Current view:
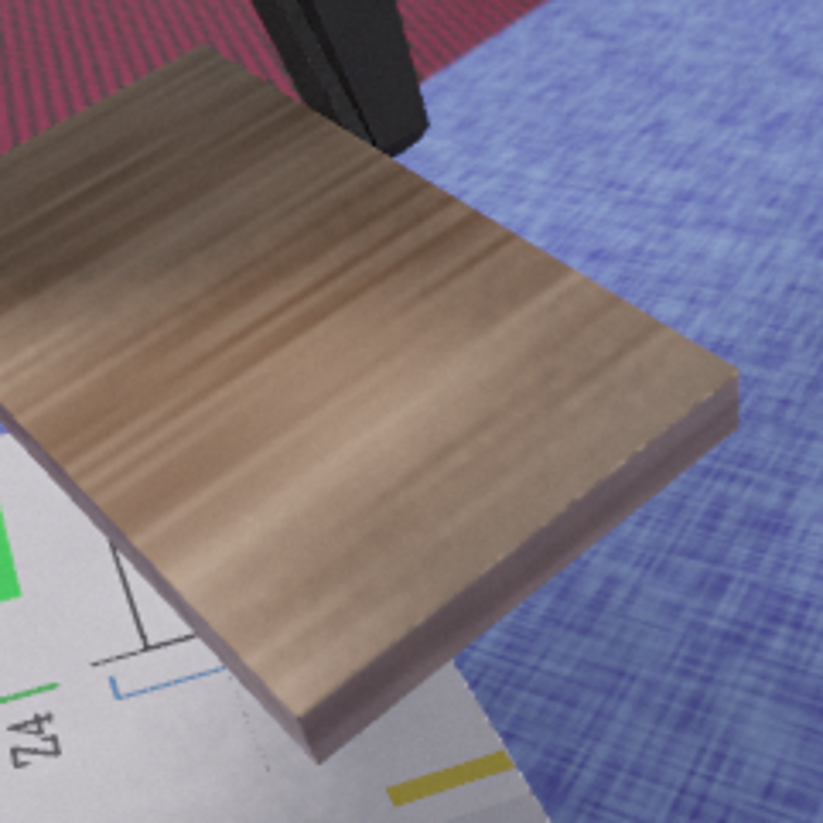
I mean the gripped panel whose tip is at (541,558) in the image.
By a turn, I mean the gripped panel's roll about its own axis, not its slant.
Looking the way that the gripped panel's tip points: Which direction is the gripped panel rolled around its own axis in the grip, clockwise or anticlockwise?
Clockwise
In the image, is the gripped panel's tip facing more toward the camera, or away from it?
Toward
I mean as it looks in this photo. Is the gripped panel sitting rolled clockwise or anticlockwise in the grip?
Anticlockwise
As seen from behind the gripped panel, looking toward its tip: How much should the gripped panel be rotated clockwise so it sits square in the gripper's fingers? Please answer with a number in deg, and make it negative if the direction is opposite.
-3
